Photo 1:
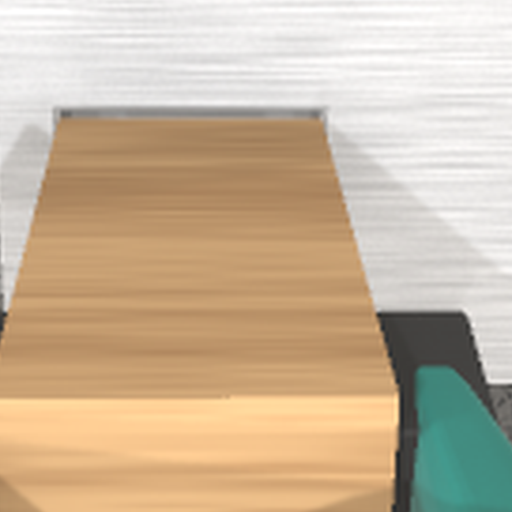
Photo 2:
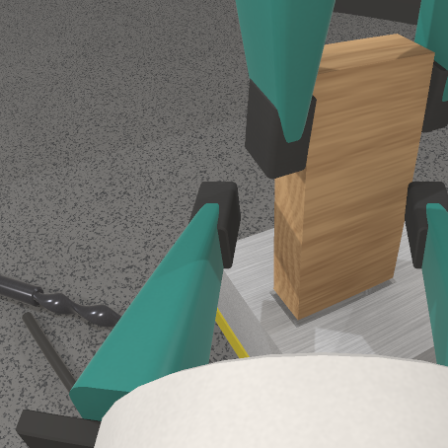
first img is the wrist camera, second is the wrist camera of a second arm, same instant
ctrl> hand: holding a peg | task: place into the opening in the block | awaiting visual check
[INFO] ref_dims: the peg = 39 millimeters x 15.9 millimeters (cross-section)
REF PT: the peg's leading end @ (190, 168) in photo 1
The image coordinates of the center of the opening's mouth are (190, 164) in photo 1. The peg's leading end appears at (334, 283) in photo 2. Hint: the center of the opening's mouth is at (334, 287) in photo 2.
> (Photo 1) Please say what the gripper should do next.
It's lined up and straight, so guide it straight in.
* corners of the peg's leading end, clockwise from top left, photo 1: (58, 118), (321, 118), (317, 217), (63, 217)
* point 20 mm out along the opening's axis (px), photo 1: (190, 214)
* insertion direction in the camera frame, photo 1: [0.00, -0.41, 0.91]
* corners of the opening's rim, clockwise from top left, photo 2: (273, 292), (365, 254), (392, 281), (297, 324)
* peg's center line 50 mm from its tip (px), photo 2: (348, 161)
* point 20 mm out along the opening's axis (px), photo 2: (339, 244)
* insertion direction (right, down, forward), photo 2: [-0.06, 0.84, 0.55]
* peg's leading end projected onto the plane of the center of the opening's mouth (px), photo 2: (334, 287)
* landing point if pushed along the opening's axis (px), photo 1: (190, 164)
